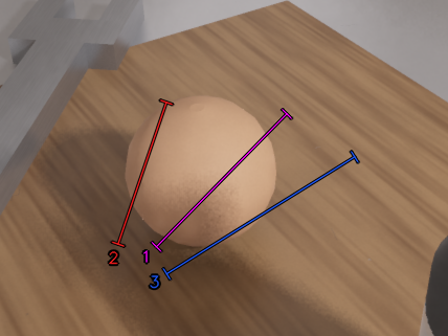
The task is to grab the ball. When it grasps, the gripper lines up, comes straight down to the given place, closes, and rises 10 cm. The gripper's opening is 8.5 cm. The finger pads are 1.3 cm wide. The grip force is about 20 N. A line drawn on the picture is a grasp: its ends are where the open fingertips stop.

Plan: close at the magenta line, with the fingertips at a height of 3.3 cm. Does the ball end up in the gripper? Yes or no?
Yes
